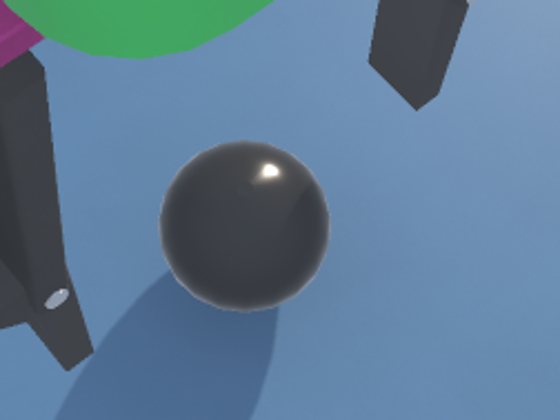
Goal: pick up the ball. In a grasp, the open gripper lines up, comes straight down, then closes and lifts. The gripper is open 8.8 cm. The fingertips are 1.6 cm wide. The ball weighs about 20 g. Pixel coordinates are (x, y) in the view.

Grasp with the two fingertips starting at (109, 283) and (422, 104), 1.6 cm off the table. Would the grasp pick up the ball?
Yes.
